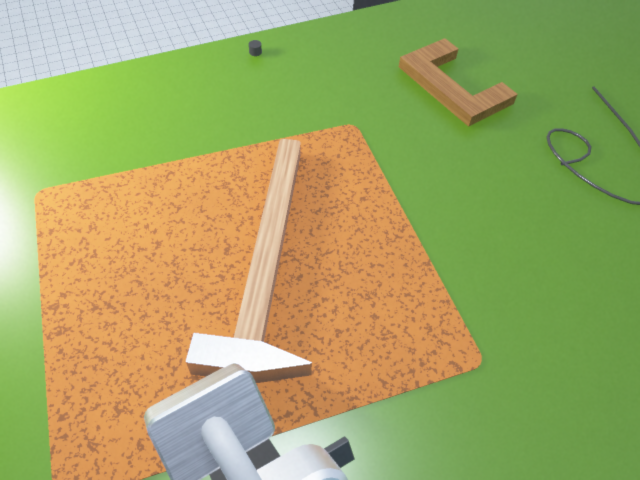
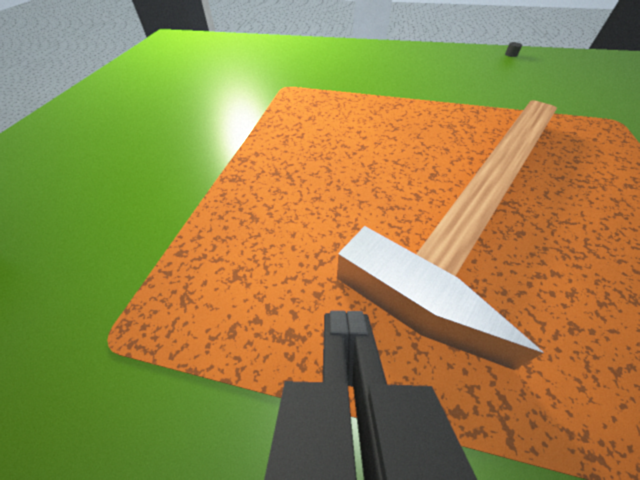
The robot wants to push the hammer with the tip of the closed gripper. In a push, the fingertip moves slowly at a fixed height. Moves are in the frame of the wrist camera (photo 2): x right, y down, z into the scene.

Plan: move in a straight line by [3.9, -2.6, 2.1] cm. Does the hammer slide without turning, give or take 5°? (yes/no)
yes
